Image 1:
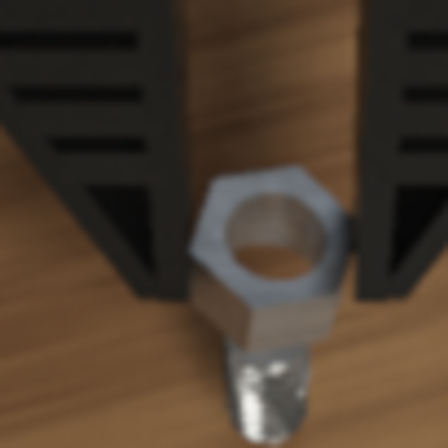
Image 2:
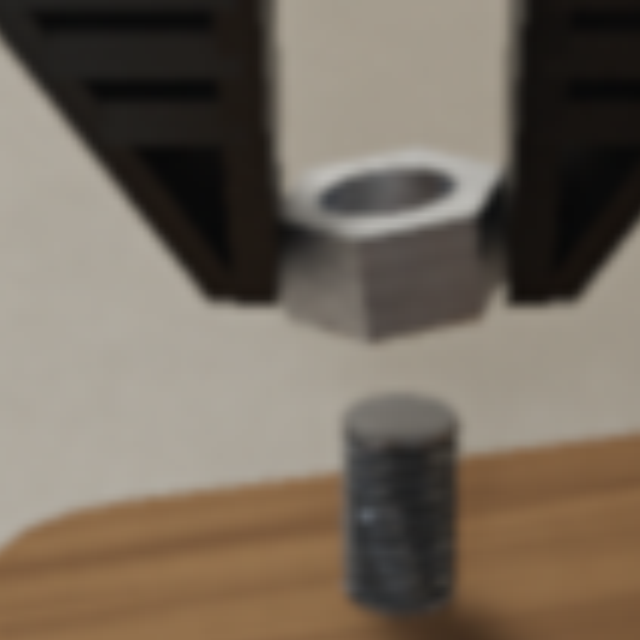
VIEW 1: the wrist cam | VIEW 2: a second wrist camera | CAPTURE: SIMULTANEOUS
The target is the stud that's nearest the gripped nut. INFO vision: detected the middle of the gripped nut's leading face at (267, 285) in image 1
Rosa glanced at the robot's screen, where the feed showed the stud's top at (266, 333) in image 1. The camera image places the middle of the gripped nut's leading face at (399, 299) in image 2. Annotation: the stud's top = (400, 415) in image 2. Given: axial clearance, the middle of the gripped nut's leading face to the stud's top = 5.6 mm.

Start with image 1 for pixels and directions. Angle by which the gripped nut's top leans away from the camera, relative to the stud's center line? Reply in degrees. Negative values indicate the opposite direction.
0
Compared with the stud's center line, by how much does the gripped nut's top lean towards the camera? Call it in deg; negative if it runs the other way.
0
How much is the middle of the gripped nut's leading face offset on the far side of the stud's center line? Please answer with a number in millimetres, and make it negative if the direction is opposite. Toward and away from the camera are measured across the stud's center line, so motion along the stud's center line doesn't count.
0
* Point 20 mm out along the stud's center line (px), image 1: (265, 135)
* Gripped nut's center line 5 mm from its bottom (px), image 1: (275, 237)
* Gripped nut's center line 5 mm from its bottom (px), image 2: (387, 193)
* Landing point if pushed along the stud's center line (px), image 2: (398, 413)
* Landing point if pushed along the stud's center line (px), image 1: (267, 335)
